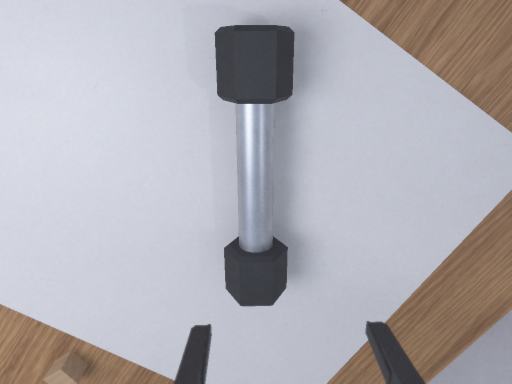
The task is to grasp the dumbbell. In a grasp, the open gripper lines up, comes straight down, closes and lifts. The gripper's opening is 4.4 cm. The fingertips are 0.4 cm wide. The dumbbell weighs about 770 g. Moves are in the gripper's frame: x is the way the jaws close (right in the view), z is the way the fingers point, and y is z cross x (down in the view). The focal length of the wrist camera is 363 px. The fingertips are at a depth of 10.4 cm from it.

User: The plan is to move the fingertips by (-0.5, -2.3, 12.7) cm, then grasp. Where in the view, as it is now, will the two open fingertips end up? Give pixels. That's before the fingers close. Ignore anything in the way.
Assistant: (221, 142) and (296, 142)

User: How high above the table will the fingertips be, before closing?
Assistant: 3.8 cm

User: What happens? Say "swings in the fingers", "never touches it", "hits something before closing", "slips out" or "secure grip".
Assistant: never touches it
